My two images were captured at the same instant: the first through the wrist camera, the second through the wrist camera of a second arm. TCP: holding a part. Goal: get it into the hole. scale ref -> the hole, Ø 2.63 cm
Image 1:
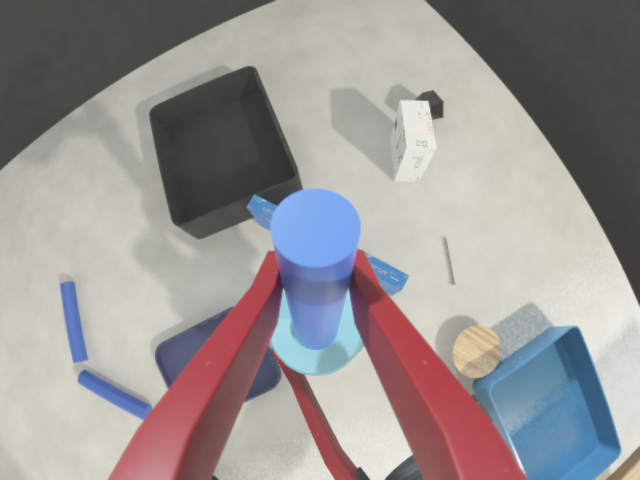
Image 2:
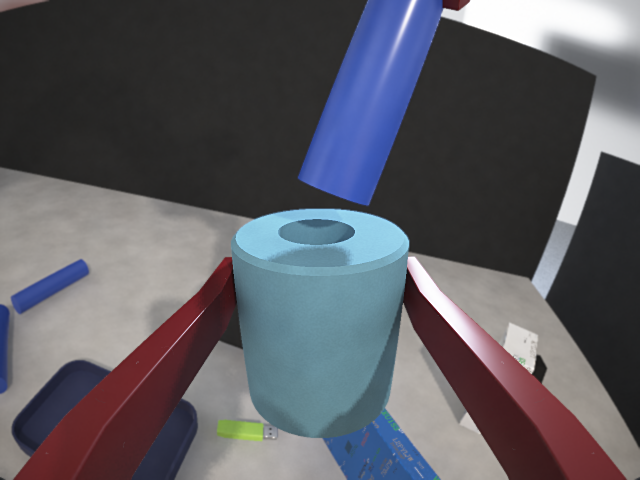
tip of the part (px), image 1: (316, 329)
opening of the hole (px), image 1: (311, 327)
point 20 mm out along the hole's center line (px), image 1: (302, 329)
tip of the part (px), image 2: (333, 190)
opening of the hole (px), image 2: (316, 230)
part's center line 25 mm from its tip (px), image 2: (361, 117)
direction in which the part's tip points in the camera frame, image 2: [-0.35, 0.91, 0.22]
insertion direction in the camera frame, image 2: [0.00, 0.94, 0.35]
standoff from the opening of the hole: 14.7 mm
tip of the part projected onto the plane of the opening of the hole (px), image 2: (332, 234)
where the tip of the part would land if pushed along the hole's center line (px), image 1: (321, 327)
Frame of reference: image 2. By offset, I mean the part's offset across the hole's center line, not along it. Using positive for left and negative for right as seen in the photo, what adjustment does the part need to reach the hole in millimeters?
+5.5 mm
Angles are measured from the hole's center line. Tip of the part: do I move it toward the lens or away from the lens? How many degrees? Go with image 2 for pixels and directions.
Away from the lens, 7°
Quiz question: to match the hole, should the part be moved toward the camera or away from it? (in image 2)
Away from it
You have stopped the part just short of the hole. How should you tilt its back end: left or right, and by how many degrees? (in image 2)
Left, 21°
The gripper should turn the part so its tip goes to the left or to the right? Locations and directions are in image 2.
So the tip goes to the right.
